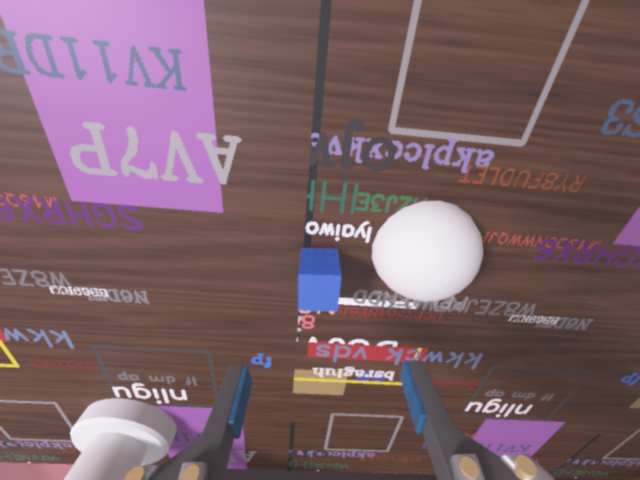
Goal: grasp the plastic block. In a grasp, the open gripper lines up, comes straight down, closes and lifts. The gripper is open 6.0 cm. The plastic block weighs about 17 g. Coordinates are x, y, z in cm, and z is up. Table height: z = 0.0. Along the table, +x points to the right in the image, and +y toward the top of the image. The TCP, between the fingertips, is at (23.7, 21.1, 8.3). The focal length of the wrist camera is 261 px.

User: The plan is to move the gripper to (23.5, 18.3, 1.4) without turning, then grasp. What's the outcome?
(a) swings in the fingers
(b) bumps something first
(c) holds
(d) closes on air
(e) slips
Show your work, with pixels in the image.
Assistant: Open fingertips: (276, 305) and (364, 303)
Their height above the table: 1.4 cm
Way in: clear.
Between the pads: nothing. They close 0.3 cm to the side of it.
Answer: d
